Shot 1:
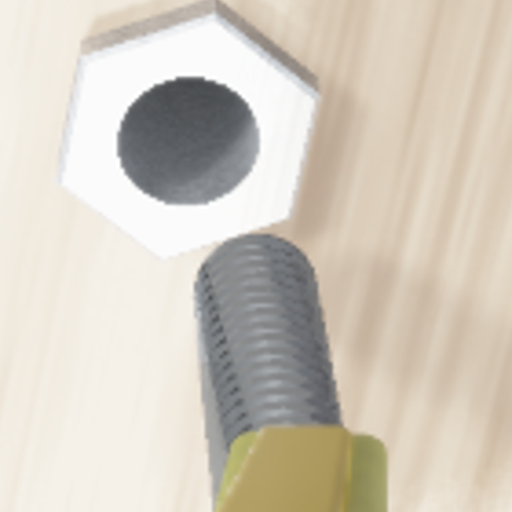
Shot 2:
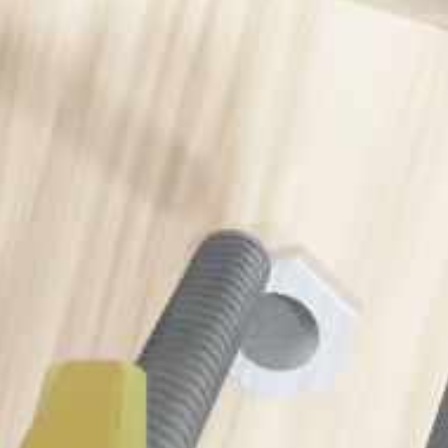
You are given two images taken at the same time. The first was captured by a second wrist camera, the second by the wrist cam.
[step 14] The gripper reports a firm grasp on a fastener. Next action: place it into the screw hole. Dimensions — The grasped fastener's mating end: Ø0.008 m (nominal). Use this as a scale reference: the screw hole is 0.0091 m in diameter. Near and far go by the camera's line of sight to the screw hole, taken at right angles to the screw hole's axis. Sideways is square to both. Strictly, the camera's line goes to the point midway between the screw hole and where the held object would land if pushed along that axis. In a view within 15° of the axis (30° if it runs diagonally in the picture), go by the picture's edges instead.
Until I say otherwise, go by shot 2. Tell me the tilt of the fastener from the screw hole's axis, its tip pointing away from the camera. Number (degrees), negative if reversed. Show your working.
Tip at [234, 262]
20 mm back along its center line: [181, 368]
If it were straight, that would be at [186, 366]
The difference has a component of 4.0 px farther from the camera
At about 9.66 px/mm, that's 4.0 / 9.66 = 0.4 mm
Its tail end leans asin(0.4 / 20) = 1° that way, so its tip points closer to the camera
So: -1
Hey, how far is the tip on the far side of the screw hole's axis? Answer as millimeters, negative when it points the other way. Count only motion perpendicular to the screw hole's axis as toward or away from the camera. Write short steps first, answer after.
Shot 2: tip at [234, 262], screw hole at [275, 332]
Shot 1: tip at [254, 286], screw hole at [188, 142]
Let g be the gap along the axis, d the offset away from shot 2's camera, and s the offset to the right in shot 2
s ≈ -6.5 mm
In shot 2 it looks -4.9 mm out along the axis: 0.52 g + 0.85 d + 0.03 s = -4.9
In shot 1 it looks 9.4 mm out along the axis: 0.42 g - 0.86 d - 0.31 s = 9.4
Solving: g = 2.8 mm, d = -7.2 mm
So: -7.2
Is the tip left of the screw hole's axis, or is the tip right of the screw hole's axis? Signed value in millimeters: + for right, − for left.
-6.5
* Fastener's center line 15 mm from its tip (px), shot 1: [270, 401]
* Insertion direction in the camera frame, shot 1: [-0.17, -0.32, 0.93]
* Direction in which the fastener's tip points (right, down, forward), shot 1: [-0.19, -0.31, 0.93]
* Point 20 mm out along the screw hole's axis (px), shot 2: [234, 441]
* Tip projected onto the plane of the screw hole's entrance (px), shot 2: [240, 249]
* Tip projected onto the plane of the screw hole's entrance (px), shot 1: [252, 265]
